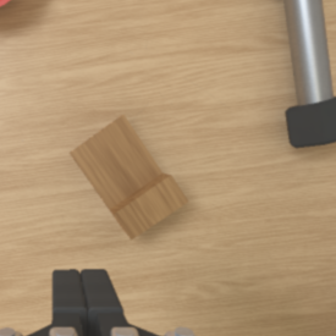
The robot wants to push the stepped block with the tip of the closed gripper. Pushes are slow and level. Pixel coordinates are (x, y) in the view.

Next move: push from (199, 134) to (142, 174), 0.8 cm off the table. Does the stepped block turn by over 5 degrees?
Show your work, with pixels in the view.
In the view, it goes mostly left.
The center of mass is at (131, 185).
The push's line passes through the center of mass.
Pushing left, through the center of mass, slides it with almost no turn.
Answer: No.
